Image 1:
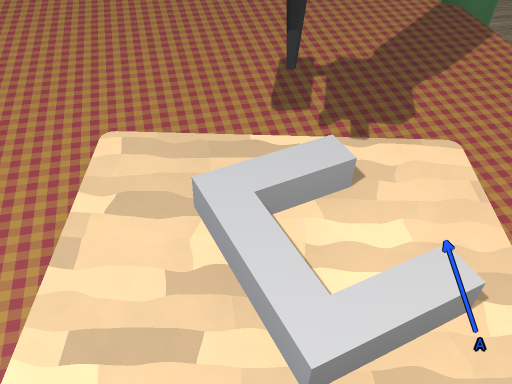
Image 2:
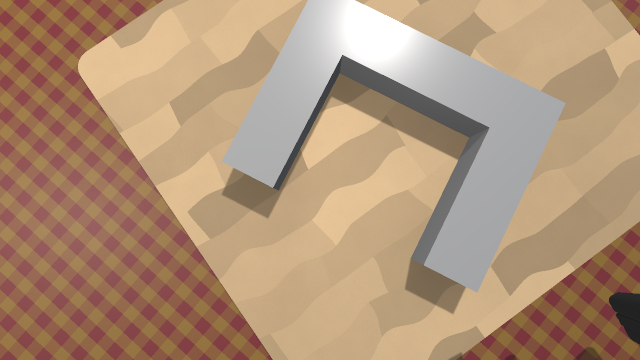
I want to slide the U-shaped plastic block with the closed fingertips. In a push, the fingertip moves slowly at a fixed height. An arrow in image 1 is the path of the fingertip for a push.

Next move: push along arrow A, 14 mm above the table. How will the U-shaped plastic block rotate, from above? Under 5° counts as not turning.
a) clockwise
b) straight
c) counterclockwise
c
